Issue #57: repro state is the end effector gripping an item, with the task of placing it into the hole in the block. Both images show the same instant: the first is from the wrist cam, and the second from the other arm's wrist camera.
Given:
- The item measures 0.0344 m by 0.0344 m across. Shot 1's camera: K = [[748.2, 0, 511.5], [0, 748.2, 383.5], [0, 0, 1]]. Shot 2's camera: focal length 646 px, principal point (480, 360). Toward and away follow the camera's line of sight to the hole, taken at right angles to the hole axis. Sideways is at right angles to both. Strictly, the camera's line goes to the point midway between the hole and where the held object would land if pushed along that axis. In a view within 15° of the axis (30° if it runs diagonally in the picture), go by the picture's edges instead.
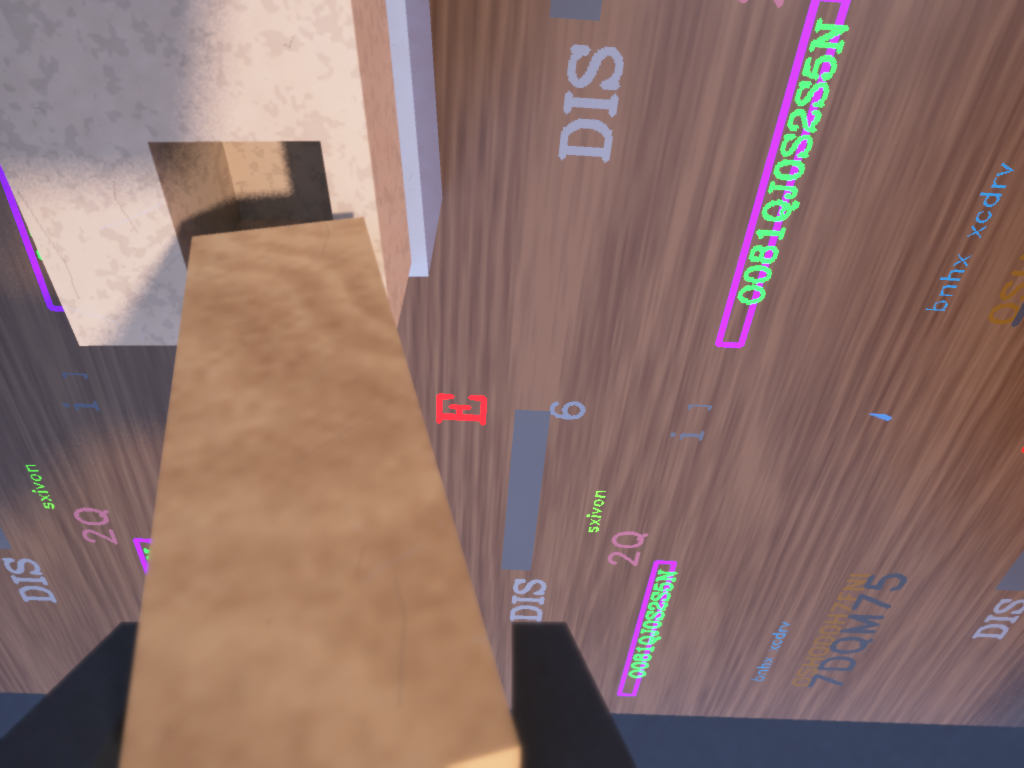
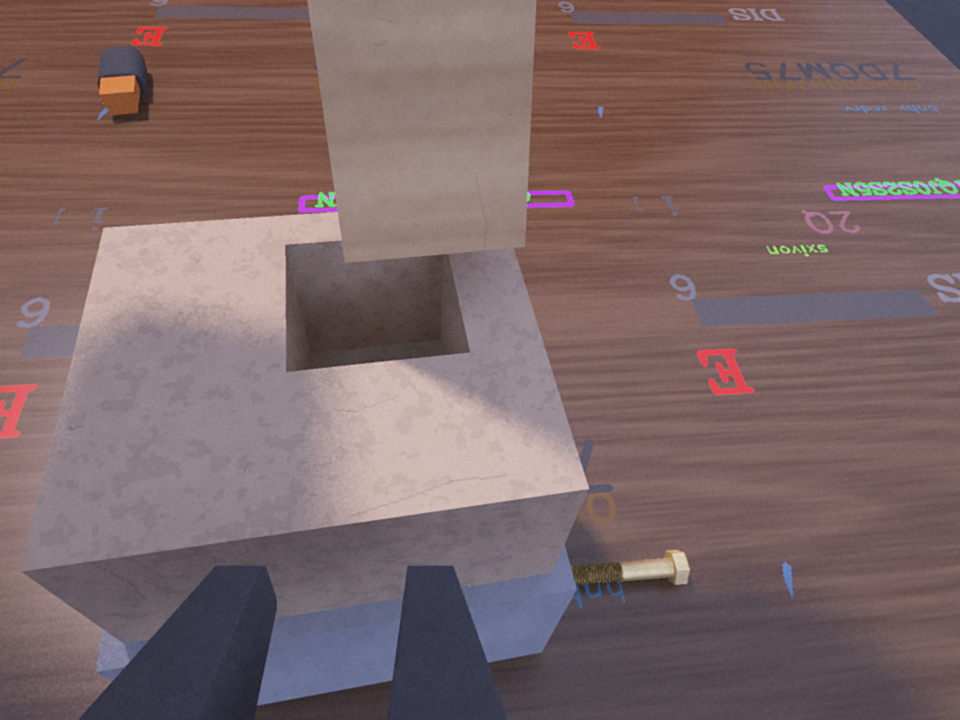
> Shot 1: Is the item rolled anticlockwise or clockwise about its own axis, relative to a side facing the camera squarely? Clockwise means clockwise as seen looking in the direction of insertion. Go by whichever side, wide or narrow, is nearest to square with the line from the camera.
Anticlockwise
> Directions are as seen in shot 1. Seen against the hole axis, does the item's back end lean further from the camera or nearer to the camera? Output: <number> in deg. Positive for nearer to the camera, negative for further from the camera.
9.7
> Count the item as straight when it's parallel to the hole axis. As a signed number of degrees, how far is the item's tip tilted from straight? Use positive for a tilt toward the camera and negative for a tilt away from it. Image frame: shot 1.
-9.7°
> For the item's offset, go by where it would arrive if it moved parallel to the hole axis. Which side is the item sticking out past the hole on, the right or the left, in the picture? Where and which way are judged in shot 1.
right
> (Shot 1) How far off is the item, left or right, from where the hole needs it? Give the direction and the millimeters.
15.2 mm right
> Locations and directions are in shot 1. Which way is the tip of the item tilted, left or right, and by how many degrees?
Left, 12.6 degrees
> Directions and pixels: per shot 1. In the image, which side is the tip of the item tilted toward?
Left
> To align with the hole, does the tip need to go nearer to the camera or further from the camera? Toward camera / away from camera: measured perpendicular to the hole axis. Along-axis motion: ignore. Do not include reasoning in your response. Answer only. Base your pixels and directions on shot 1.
Nearer
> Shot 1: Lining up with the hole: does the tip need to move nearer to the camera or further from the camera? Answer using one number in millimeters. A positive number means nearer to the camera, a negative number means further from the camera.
5.1
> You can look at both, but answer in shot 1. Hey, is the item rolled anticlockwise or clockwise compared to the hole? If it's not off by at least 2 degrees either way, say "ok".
ok
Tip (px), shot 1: (294, 298)
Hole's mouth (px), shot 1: (252, 221)
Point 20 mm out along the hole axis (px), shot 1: (225, 265)
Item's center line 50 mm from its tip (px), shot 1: (308, 443)
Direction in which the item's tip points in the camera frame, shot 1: [-0.27, -0.58, 0.77]
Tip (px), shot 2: (425, 216)
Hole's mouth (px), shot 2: (372, 295)
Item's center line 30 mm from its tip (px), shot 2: (417, 63)
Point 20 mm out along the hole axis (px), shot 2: (365, 222)
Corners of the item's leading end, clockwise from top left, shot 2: (341, 191), (489, 180), (525, 246), (344, 262)
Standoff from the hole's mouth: 12.1 mm
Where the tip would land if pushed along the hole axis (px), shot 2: (425, 258)
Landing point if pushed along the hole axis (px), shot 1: (306, 271)
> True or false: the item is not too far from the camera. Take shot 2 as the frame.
False
